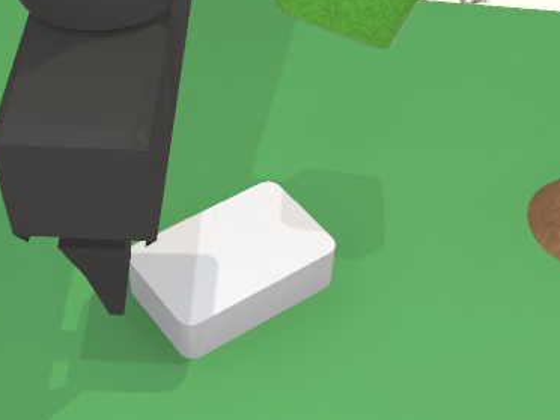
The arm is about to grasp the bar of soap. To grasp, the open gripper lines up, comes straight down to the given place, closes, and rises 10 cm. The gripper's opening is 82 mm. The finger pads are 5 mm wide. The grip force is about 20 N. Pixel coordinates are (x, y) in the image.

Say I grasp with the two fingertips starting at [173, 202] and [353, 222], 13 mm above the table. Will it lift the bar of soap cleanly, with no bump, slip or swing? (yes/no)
no
